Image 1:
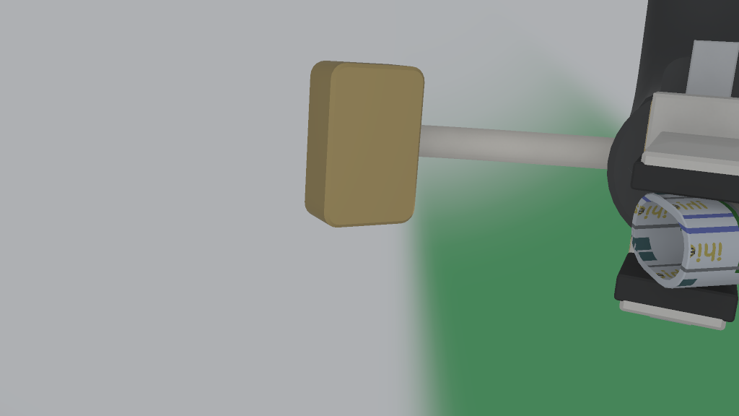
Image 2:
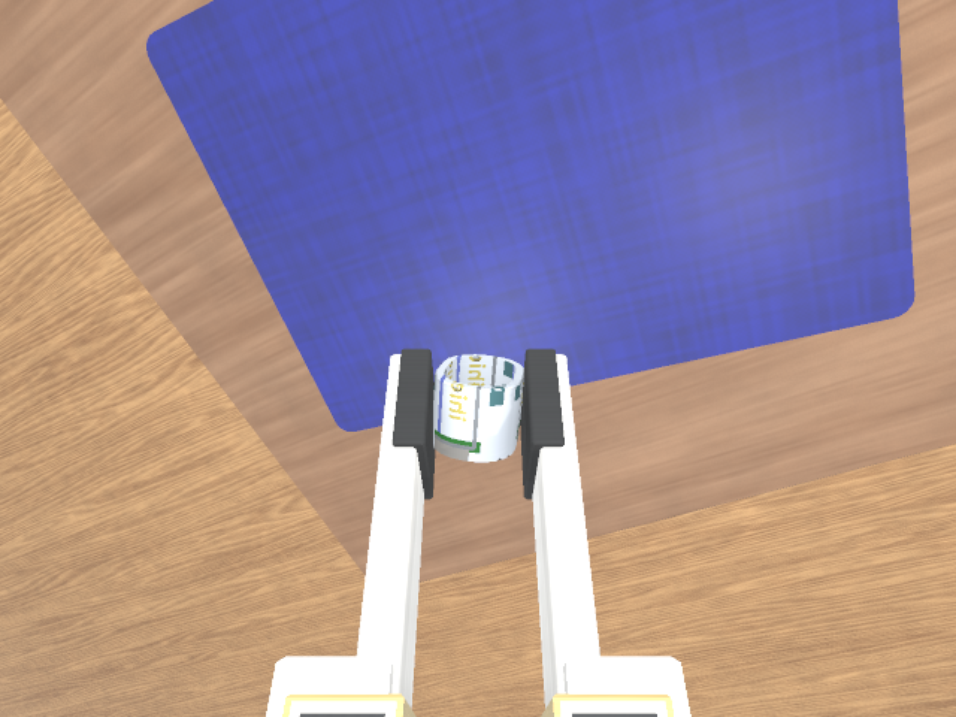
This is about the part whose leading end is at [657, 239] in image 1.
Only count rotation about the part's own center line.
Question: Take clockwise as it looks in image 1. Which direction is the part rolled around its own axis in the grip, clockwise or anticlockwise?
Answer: clockwise

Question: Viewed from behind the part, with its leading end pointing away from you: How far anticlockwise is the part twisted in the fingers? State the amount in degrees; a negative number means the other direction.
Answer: 11

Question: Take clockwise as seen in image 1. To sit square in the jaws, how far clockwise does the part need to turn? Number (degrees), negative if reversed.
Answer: -11
